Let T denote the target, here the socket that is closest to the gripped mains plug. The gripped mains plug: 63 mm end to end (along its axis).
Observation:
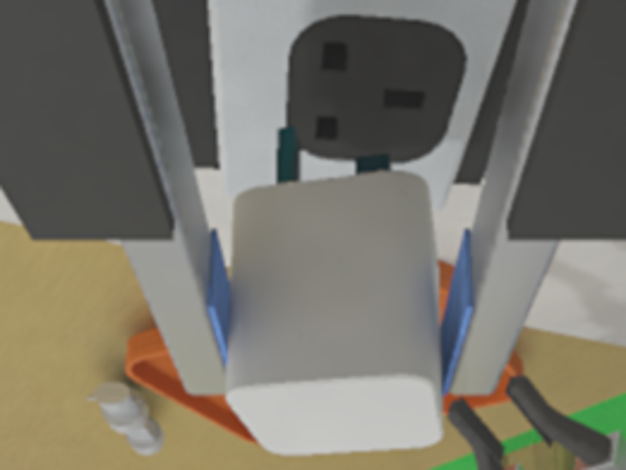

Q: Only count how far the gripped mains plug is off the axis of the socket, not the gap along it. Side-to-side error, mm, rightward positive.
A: -7.3 mm

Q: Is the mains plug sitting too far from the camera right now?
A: Yes

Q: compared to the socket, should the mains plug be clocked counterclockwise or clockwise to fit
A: clockwise
